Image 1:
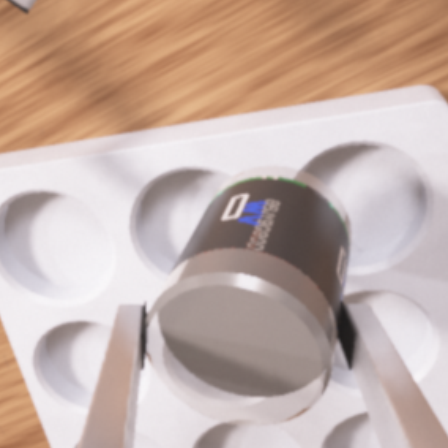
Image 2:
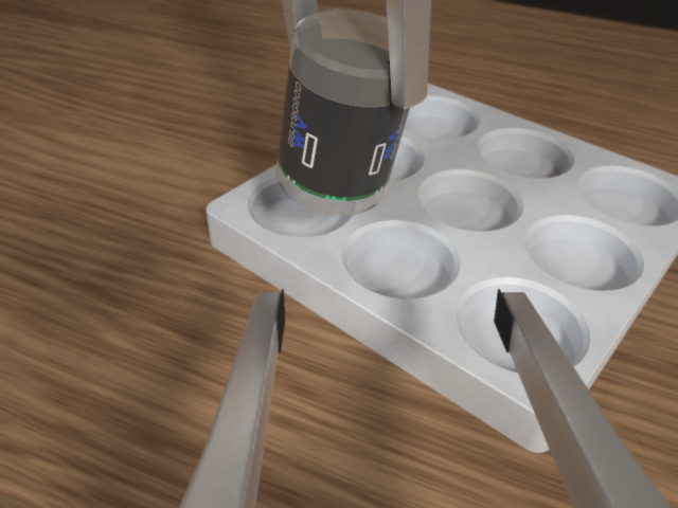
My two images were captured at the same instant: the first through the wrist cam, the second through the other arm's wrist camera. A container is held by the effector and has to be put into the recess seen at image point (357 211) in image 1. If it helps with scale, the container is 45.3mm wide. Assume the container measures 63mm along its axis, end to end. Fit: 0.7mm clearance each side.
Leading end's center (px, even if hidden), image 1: [277, 231]
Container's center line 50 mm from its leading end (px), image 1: [244, 326]
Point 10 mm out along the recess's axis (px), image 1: [360, 223]
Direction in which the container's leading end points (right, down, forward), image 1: [0.27, -0.51, 0.81]
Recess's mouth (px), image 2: [302, 202]
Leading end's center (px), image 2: [331, 181]
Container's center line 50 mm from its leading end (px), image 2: [353, 71]
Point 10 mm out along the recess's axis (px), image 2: [301, 185]
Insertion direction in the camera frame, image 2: [-0.03, 0.75, 0.66]
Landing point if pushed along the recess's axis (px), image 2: [329, 237]
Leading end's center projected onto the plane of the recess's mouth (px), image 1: [278, 193]

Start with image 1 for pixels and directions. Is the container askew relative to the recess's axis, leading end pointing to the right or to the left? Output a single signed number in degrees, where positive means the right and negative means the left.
+9

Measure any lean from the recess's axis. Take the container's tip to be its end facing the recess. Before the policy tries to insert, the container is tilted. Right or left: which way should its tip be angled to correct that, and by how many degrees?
Left, 9 degrees

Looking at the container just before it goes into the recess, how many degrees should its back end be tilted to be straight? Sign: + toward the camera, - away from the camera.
+2°

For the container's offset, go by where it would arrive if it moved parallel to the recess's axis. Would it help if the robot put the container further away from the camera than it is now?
Yes

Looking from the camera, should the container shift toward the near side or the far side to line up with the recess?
Far side

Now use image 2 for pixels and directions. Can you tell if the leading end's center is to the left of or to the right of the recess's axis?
Right

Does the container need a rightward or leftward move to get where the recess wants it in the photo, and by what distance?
Leftward, 12.6 mm

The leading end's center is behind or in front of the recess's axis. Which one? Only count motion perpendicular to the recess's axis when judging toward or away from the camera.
In front
